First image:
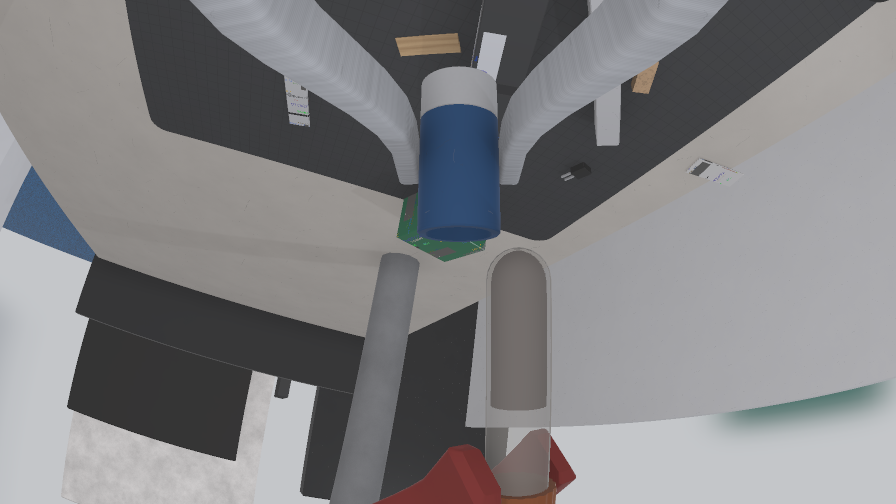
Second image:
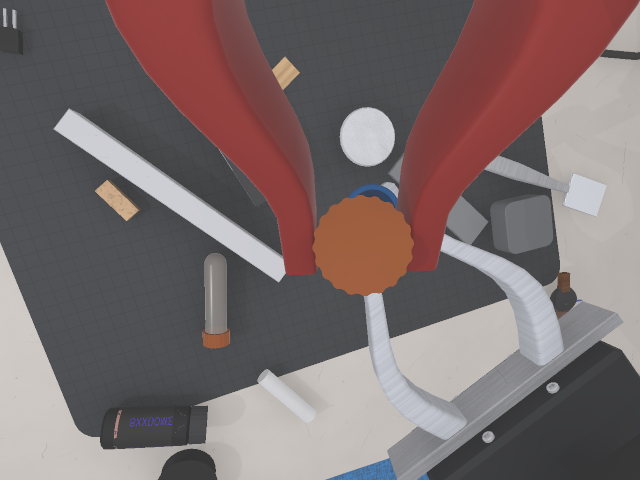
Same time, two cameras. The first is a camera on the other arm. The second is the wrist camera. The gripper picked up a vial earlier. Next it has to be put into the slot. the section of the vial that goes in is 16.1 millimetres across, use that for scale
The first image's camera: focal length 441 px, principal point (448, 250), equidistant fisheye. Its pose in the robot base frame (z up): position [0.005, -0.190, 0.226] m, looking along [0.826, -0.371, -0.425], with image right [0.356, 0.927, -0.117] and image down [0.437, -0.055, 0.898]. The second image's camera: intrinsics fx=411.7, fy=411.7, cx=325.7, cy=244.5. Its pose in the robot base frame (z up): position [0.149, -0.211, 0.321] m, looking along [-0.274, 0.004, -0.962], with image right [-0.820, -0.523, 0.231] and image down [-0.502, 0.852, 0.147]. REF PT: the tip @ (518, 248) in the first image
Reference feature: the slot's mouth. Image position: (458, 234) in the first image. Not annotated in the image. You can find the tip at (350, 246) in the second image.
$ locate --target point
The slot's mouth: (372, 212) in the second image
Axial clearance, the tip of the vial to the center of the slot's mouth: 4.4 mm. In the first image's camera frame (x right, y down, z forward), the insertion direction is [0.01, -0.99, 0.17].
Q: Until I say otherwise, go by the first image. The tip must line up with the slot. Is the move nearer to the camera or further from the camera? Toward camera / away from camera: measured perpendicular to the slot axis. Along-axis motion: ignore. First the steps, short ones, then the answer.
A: Tip at (518, 248), slot at (458, 234)
Gap along the axis ≈ 4.4 mm
Pushed straight in, it lands at (517, 231)
Its miss has a component of 3.1 px nearer to the camera
Scale that way ≈ 0.82 px/mm
Offset = 3.1 / 0.82 = 3.8 mm
Answer: Further
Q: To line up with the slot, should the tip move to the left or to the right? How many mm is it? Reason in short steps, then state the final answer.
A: Tip at (518, 248), slot at (458, 234)
Gap along the axis ≈ 4.4 mm
Pushed straight in, it lands at (517, 231)
Its miss has a component of 59.0 px to the right
Scale that way ≈ 3.95 px/mm
Offset = 59.0 / 3.95 = 14.9 mm
Answer: Left, 14.9 mm
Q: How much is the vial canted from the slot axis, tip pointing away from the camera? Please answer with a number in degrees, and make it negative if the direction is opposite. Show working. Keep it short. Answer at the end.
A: Tip at (518, 248)
50 mm back along its center line: (517, 449)
If it were straight, that would be at (516, 449)
The difference has a component of 0.2 px further from the camera
At about 1.13 px/mm, that's 0.2 / 1.13 = 0.2 mm
Its rear end leans asin(0.2 / 50) = 0° that way
Answer: 0
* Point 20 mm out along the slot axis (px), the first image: (458, 312)
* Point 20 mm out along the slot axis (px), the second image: (378, 207)
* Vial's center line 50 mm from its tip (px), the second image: (357, 245)
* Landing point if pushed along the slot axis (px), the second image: (349, 246)
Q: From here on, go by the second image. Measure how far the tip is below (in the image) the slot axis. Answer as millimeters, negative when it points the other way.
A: 12.7
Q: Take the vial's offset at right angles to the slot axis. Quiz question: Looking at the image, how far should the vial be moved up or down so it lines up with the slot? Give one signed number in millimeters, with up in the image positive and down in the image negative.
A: +12.7 mm
